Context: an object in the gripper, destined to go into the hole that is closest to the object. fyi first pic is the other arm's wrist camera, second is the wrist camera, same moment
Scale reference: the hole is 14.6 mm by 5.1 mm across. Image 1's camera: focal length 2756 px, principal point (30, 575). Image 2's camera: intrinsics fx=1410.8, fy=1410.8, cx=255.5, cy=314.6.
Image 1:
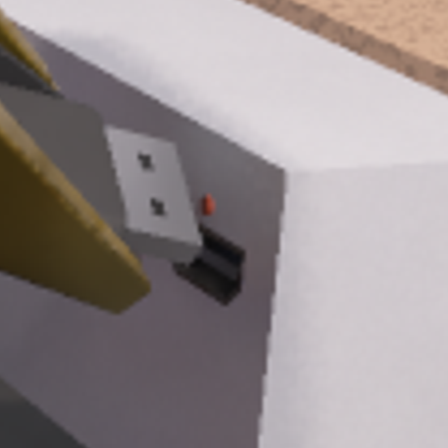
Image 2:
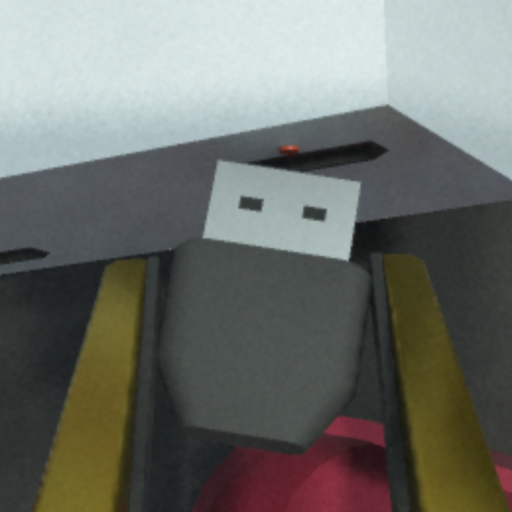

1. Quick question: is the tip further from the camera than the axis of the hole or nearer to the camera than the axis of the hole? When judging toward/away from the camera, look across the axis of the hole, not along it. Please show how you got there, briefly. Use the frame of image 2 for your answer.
Image 2: tip at (289, 178), hole at (314, 160)
Image 1: tip at (179, 210), hole at (203, 258)
Let g be the gap along the axis, d the offset away from image 2's camera, and s the offset to the right in image 2
s ≈ -2.6 mm
In image 2 it looks 1.7 mm out along the axis: 0.96 g + 0.27 d = 1.7
In image 1 it looks -4.8 mm across the axis (down is positive): 0.68 d + 0.73 s = -4.8
Solving: g = 3.0 mm, d = -4.3 mm
Answer: Nearer
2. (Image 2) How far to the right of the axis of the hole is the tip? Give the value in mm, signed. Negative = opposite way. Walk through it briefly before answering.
Tip at (289, 178), hole at (314, 160)
Gap along the axis ≈ 3.0 mm
Pushed straight in, it lands at (288, 149)
Its miss has a component of 25.5 px to the left
Scale that way ≈ 9.99 px/mm
Offset = 25.5 / 9.99 = 2.6 mm
Answer: -2.6
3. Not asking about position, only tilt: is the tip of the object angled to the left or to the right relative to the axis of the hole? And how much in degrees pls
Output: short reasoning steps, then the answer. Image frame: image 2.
Tip at (289, 178)
20 mm back along its center line: (255, 370)
If it were straight, that would be at (294, 381)
The difference has a component of 38.0 px to the left
At about 10.54 px/mm, that's 38.0 / 10.54 = 3.6 mm
Its tail end leans asin(3.6 / 20) = 10° that way, so its tip points to the right
Answer: Right, 10 degrees
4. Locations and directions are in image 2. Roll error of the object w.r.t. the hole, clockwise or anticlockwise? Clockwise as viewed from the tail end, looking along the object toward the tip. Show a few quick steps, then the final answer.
Across its tip, its midline runs from (219, 168) to (359, 189)
Matched to the hole, that would run from (228, 184) to (352, 173)
So it's rolled about 29° clockwise
Answer: Clockwise
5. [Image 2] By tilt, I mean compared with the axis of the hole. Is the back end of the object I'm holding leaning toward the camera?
Yes.
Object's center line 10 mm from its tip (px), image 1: (88, 188)
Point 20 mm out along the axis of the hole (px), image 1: (17, 272)
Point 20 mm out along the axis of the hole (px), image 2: (320, 355)
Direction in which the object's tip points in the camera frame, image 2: [0.17, -0.93, 0.34]
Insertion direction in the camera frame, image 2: [-0.02, -0.99, 0.16]
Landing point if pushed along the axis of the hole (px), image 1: (206, 208)
